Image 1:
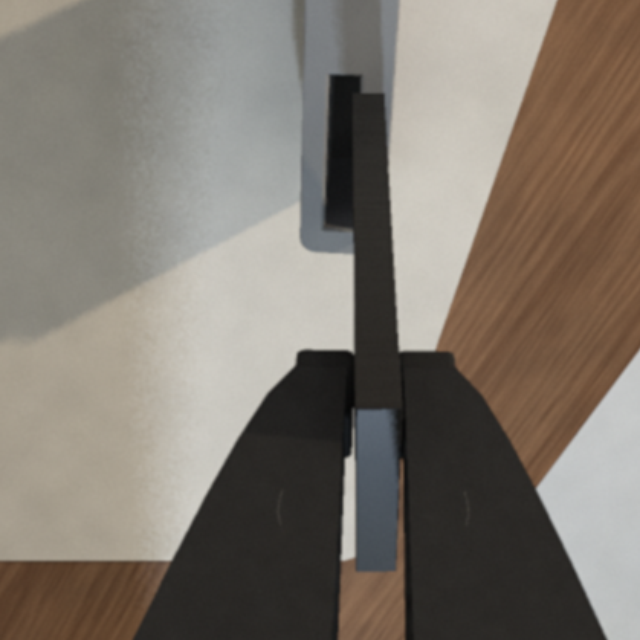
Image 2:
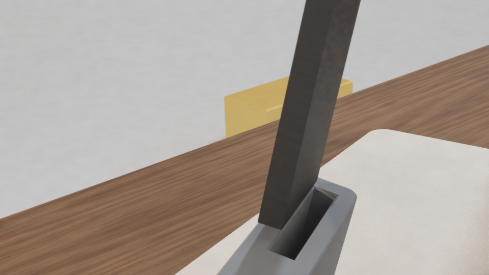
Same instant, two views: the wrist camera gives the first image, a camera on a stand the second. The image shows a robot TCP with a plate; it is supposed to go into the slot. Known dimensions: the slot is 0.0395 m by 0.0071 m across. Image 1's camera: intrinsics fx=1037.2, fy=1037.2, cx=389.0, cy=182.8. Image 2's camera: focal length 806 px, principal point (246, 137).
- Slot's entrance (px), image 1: (341, 155)
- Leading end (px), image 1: (368, 168)
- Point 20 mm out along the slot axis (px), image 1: (338, 199)
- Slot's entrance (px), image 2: (305, 220)
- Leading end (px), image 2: (289, 200)
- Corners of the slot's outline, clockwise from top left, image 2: (314, 187), (336, 195), (294, 259), (269, 249)
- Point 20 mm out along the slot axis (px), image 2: (321, 159)
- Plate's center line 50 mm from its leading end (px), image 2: (328, 30)
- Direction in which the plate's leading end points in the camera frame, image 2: [-0.19, 0.92, 0.35]
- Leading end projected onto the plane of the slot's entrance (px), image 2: (286, 211)
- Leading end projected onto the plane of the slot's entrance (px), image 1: (368, 160)
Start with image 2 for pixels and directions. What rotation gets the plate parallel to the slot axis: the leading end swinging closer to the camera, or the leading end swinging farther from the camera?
Farther
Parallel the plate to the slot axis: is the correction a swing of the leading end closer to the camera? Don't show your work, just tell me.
No
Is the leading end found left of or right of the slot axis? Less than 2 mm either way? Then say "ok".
Left
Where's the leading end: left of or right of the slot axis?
Left
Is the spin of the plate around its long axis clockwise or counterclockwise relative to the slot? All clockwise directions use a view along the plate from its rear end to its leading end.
Counterclockwise
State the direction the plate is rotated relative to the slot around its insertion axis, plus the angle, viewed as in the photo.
counterclockwise, 2°
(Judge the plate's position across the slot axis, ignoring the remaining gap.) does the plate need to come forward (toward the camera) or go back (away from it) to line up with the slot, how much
forward, 2.0 mm
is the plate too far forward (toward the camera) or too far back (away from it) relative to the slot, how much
too far back, 2.0 mm
